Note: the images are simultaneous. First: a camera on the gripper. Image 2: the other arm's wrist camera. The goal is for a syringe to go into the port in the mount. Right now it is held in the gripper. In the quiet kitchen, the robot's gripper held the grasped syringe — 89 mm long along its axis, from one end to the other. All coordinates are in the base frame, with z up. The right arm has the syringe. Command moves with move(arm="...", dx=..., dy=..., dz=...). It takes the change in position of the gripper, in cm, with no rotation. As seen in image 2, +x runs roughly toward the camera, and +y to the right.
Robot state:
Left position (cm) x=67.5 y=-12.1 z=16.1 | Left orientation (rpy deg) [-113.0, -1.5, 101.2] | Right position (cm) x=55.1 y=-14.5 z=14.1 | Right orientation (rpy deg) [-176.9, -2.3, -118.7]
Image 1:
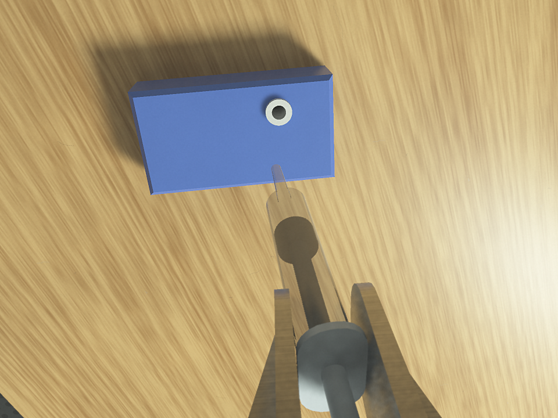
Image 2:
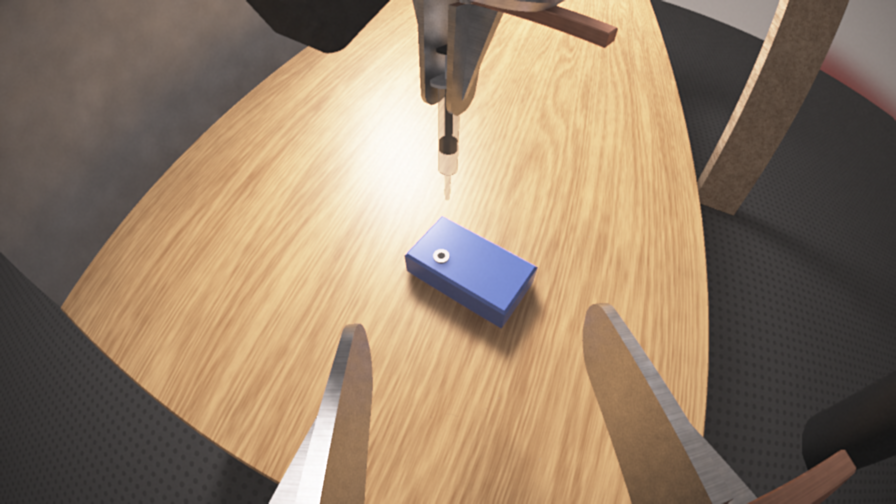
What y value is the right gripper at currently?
-14.5 cm

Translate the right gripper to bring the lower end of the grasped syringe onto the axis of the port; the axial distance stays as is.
move(arm="right", dx=-0.3, dy=-0.5, dz=0.0)

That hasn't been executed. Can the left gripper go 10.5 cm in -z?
move(arm="left", dx=0.0, dy=0.0, dz=-10.5)
